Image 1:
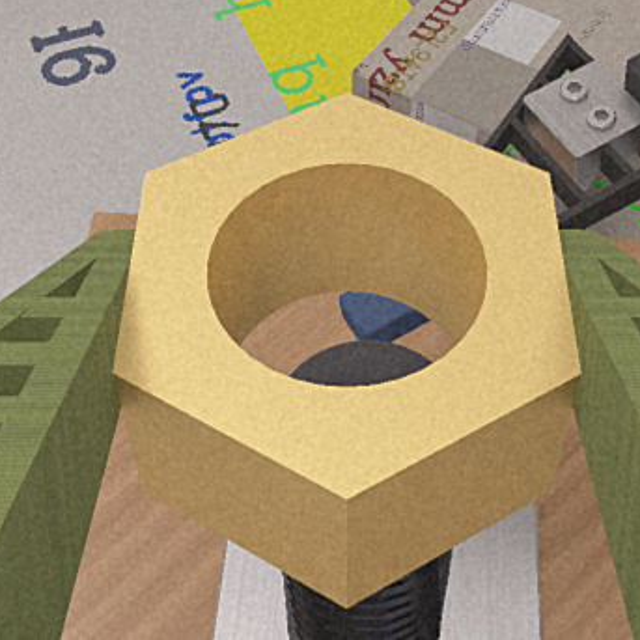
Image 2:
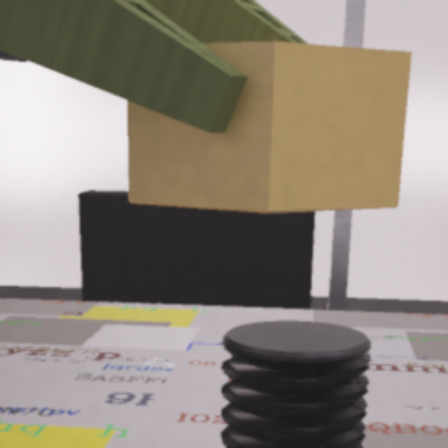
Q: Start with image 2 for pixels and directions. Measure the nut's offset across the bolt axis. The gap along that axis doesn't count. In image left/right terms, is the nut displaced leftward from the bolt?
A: Yes
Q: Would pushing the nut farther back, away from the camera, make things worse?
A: Yes
